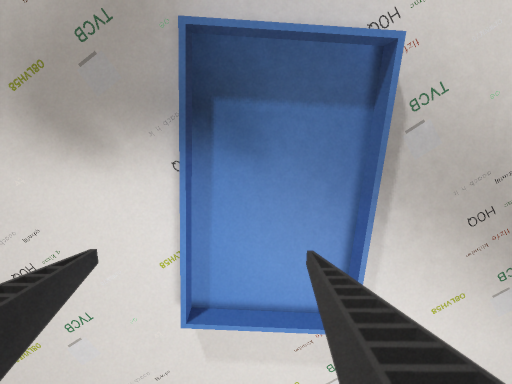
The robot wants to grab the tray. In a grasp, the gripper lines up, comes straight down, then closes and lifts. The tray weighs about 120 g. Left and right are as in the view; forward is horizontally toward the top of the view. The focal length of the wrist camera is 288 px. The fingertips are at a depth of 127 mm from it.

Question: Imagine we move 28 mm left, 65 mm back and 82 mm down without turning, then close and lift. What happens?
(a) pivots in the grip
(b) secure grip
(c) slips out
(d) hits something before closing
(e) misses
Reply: b
